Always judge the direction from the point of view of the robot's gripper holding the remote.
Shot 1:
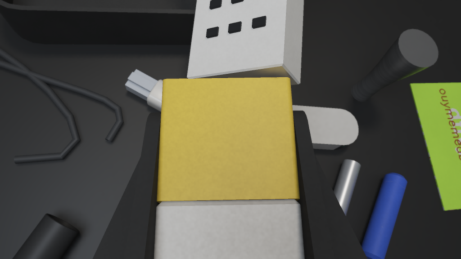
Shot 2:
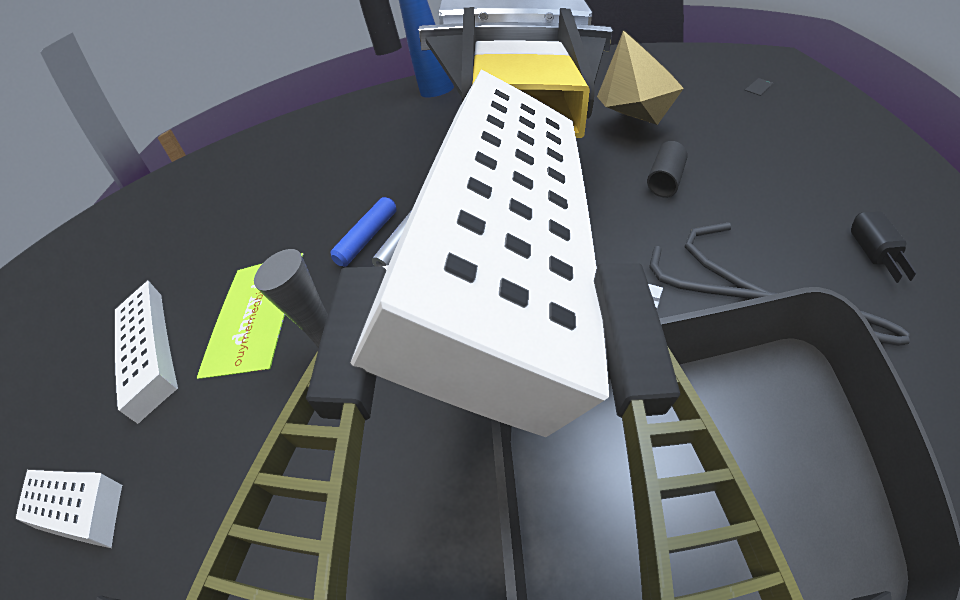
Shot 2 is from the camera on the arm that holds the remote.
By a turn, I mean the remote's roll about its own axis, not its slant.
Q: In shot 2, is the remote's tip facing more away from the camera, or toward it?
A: away

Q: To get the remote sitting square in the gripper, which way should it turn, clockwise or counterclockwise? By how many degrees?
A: 29.6° counterclockwise
